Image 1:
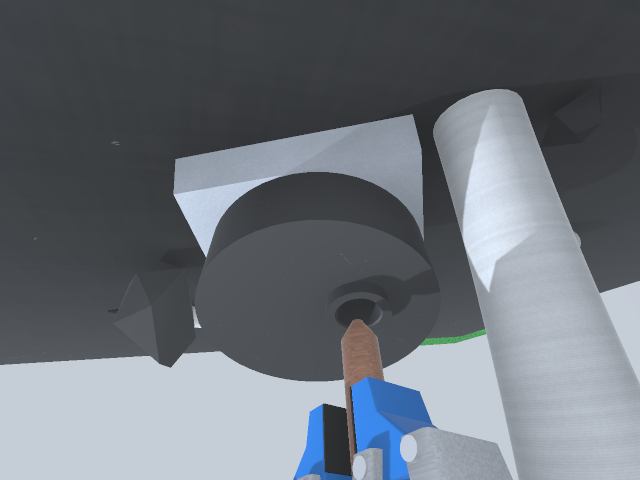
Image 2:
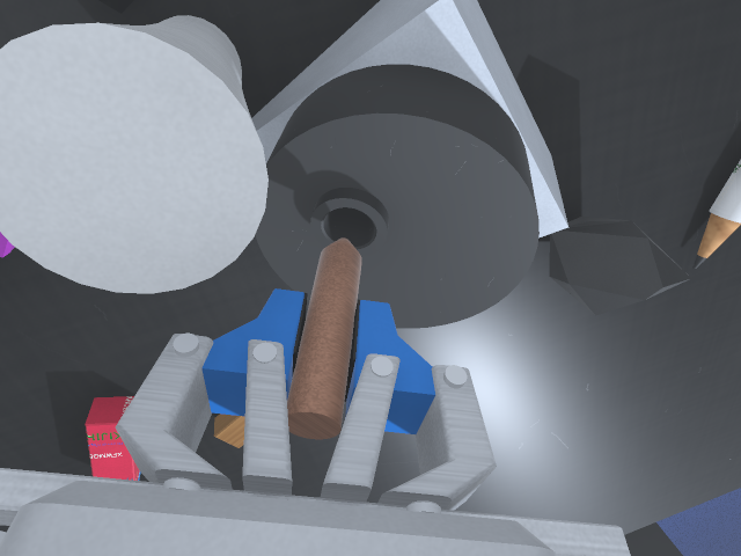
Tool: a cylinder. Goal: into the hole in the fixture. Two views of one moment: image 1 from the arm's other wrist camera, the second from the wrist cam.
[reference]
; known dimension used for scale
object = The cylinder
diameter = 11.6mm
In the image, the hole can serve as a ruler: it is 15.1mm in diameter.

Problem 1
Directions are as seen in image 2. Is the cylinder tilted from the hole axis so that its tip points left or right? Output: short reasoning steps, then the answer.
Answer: Tip at [343, 242]
50 mm back along its center line: [316, 401]
If it were straight, that would be at [303, 405]
The difference has a component of 11.6 px right
At about 4.78 px/mm, that's 11.6 / 4.78 = 2.4 mm
Its rear end leans asin(2.4 / 50) = 3° that way, so its tip points left
So: left

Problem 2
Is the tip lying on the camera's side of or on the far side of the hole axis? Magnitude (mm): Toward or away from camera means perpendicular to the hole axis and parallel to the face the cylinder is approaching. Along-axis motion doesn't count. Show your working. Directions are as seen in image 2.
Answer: Image 2: tip at [343, 242], hole at [348, 229]
Image 1: tip at [357, 322], hole at [358, 314]
Let g be the gap along the axis, d the offset away from image 2's camera, and s the offset to the right in image 2
s ≈ -0.4 mm
In image 2 it looks 4.0 mm out along the axis: 0.68 g + 0.73 d = 4.0
In image 1 it looks 2.3 mm out along the axis: 0.78 g - 0.45 d + 0.44 s = 2.3
Solving: g = 4.1 mm, d = 1.6 mm
So: 1.6 mm to the far side

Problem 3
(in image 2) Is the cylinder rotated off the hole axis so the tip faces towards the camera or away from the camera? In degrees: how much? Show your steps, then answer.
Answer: If it were straight, the cylinder would be seen about 45° from end-on
It's seen about 42° from end-on
Its rear end leans 45 - 42 = 3° towards the camera, so its tip points away from the camera
So: 3° away
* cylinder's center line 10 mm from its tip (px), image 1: [360, 349]
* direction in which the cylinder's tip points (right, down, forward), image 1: [-0.03, -0.69, 0.72]
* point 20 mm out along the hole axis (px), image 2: [335, 280]
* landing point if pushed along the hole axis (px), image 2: [346, 233]
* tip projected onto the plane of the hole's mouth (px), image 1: [356, 312]

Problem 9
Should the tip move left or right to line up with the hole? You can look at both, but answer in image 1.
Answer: right

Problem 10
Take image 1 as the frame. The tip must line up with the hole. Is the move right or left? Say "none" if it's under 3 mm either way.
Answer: none
